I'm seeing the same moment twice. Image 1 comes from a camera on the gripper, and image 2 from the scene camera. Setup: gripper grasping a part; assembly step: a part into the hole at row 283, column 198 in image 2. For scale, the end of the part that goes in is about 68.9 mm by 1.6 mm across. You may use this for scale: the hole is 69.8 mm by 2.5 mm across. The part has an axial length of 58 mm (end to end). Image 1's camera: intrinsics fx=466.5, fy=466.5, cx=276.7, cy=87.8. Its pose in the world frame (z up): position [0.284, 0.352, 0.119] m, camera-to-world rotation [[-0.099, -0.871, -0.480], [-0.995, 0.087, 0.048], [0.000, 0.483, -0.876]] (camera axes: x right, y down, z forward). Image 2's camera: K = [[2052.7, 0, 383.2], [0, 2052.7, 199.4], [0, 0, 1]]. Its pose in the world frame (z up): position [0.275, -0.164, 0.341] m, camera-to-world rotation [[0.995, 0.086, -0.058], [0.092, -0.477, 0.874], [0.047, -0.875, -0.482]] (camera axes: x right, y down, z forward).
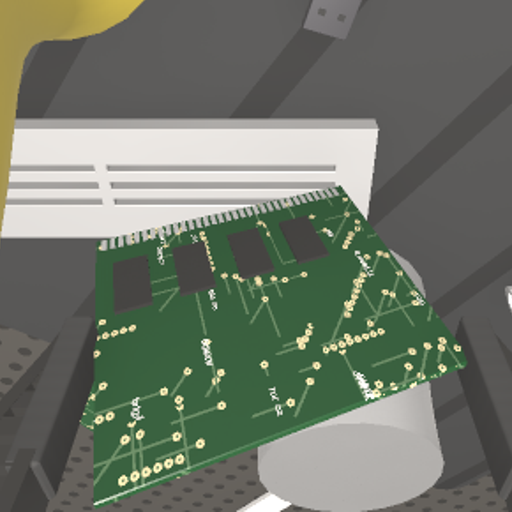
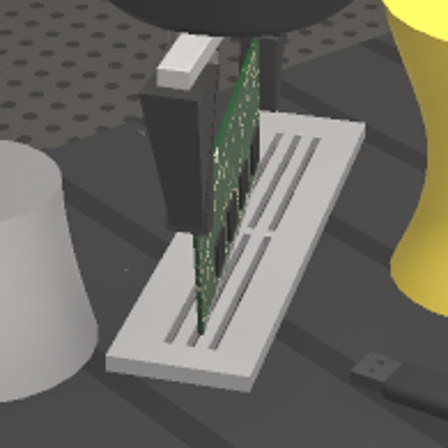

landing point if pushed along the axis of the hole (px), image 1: (232, 176)
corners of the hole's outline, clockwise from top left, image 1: (114, 199), (331, 199), (331, 205), (116, 205)
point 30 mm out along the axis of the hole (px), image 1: (212, 282)
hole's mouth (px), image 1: (223, 202)
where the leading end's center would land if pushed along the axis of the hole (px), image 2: (229, 294)
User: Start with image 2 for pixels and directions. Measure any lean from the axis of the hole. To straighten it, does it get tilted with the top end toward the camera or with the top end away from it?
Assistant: Top away
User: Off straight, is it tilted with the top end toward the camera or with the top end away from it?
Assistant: Top toward
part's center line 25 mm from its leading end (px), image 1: (252, 282)
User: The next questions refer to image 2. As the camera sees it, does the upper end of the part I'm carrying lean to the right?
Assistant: No
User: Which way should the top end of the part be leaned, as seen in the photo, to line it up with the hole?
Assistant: Right
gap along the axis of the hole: 0.016 m
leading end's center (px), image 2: (230, 249)
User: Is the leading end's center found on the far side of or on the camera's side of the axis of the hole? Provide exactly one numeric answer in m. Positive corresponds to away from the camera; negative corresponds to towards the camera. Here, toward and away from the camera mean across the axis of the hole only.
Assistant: -0.006
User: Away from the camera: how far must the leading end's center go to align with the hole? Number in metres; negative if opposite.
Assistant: 0.006
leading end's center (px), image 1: (227, 213)
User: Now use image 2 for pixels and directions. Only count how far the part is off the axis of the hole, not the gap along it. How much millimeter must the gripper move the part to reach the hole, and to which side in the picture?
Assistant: 10 mm to the left
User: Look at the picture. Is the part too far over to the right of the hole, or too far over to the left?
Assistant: right
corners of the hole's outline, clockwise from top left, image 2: (223, 230), (230, 231), (172, 342), (163, 341)
